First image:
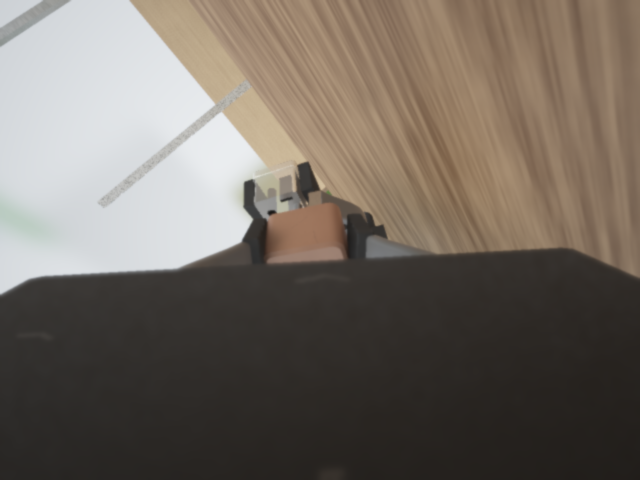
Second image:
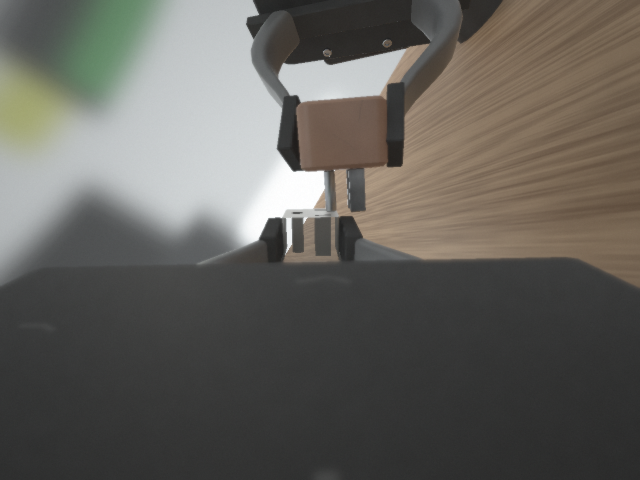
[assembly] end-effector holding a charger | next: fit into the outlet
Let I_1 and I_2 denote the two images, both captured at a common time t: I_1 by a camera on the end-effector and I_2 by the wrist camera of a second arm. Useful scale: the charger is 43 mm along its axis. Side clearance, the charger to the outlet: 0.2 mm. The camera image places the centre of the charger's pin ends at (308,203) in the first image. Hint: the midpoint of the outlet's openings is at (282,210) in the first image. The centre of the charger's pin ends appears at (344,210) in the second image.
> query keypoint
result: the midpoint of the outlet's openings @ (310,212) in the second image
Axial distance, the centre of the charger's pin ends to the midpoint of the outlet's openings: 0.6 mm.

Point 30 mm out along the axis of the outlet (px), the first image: (283,255)
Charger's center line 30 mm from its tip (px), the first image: (309,247)
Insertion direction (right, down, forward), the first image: [-0.10, -0.77, 0.63]
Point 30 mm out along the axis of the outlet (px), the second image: (309,140)
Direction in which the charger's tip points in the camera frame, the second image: [0.07, 0.98, 0.20]
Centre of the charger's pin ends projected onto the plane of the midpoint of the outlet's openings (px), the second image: (344,212)
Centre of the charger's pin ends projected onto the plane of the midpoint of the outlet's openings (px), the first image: (308,202)
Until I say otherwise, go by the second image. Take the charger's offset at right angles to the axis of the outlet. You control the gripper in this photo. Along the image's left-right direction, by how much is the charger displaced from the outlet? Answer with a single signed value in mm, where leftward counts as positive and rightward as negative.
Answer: -15 mm
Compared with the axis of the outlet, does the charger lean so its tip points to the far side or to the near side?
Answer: Near side
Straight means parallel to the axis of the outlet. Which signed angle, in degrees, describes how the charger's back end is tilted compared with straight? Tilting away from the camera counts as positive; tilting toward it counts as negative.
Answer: +3°
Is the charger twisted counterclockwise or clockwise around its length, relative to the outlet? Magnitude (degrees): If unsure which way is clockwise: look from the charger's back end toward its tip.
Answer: Clockwise, 3°
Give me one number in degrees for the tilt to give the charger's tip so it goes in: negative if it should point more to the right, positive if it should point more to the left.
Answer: +3°
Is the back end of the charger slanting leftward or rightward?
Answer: It slants leftward.
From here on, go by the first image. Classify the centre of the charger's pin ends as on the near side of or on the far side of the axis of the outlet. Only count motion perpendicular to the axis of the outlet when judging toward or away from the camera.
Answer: Near side
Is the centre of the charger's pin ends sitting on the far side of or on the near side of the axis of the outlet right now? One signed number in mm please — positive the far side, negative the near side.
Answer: -4
